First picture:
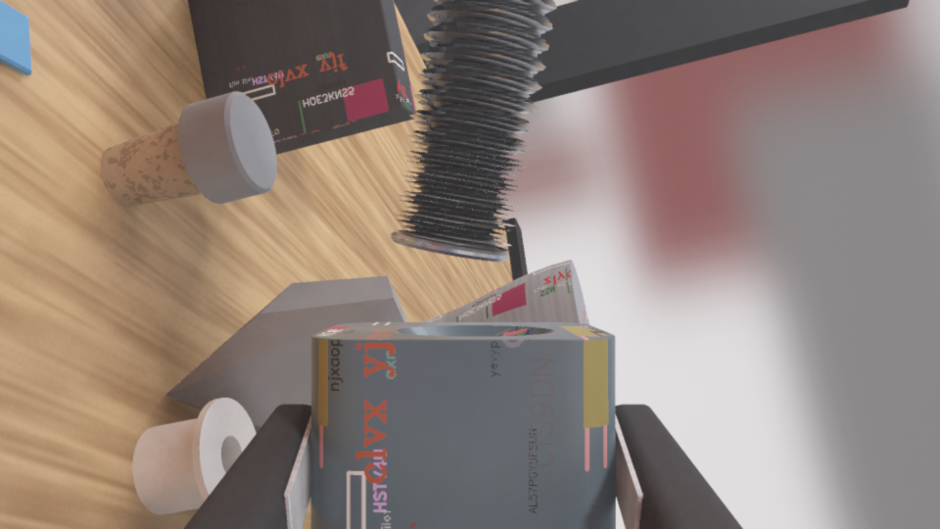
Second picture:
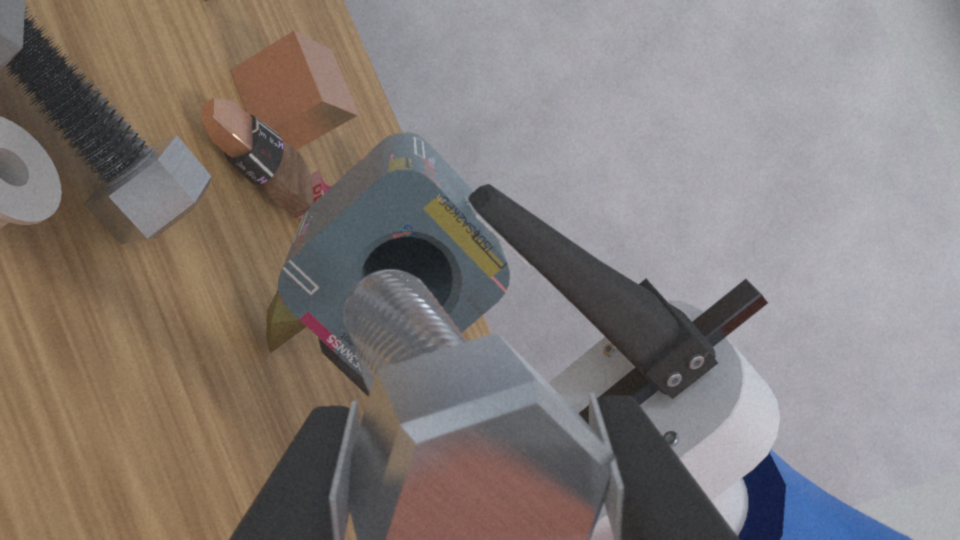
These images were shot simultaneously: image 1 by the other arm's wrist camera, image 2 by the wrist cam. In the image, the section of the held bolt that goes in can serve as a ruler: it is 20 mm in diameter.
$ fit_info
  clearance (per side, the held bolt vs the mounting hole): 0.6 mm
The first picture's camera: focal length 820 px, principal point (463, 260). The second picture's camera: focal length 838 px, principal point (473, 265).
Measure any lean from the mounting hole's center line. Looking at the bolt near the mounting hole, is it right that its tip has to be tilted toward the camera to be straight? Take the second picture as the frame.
Yes
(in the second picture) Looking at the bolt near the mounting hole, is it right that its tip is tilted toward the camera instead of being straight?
No
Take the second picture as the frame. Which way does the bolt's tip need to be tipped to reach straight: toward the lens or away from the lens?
Toward the lens, by 3°.
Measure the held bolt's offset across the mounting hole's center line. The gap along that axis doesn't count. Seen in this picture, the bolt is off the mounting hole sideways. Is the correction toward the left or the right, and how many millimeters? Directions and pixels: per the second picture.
Toward the right, 4.1 mm
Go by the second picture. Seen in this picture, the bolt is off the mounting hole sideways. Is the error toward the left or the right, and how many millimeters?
Toward the left, 4.1 mm
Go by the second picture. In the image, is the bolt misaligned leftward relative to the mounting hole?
Yes
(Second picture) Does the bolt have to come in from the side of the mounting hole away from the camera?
Yes
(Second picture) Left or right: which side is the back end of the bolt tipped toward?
Right
